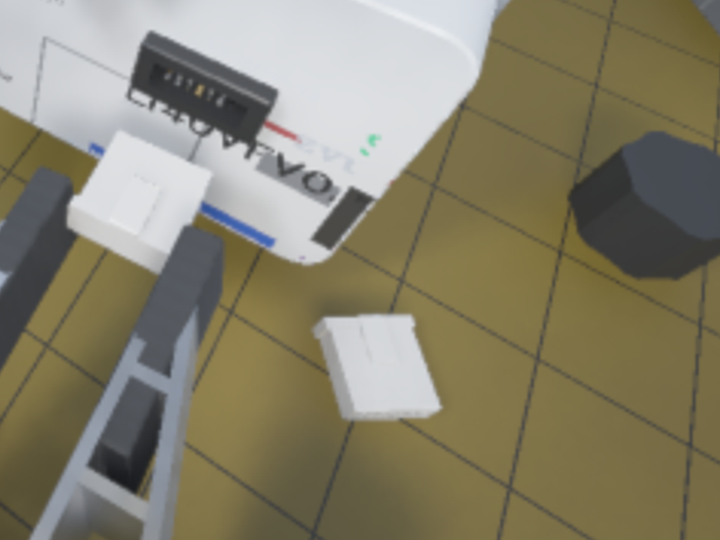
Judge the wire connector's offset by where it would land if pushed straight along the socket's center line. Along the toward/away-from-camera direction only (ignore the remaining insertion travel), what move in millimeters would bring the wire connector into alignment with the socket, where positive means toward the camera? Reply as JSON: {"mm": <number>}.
{"mm": 5}

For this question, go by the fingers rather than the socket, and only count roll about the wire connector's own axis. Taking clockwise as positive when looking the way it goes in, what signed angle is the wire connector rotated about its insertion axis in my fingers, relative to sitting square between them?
10°

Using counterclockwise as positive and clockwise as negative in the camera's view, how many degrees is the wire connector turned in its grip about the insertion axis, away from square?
-10°

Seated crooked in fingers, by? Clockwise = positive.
+10°
